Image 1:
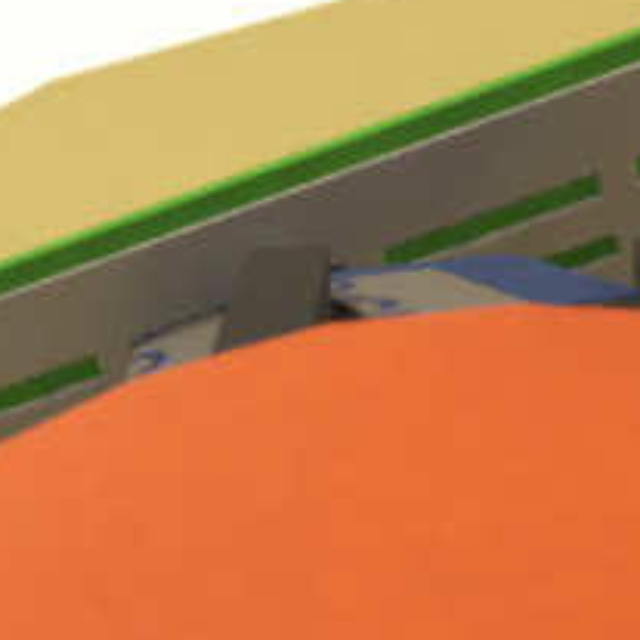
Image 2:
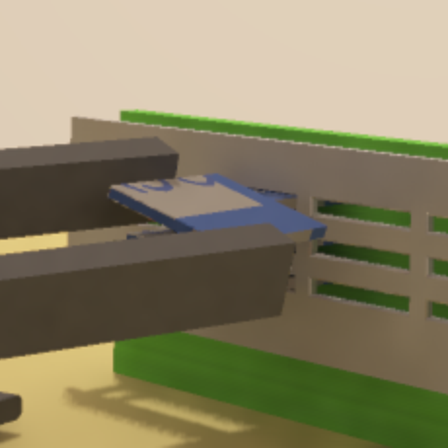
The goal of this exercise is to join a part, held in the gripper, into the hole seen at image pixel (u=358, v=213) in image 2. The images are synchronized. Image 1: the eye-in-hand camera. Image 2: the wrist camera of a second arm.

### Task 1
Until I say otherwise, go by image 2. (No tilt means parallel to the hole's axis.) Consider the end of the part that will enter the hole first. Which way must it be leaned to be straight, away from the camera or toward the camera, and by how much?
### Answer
Toward the camera, 17°
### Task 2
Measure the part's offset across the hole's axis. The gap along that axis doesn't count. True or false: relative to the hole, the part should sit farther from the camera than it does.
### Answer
False
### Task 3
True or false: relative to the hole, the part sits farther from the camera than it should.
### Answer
True
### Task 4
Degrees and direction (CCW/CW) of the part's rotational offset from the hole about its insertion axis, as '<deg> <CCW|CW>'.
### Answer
18 CW
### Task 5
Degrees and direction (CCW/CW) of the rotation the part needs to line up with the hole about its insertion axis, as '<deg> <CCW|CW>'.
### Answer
18 CCW
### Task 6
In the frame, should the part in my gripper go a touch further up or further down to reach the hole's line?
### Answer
down
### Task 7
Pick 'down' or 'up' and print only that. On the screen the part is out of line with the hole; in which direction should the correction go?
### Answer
down
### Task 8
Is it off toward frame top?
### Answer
Yes
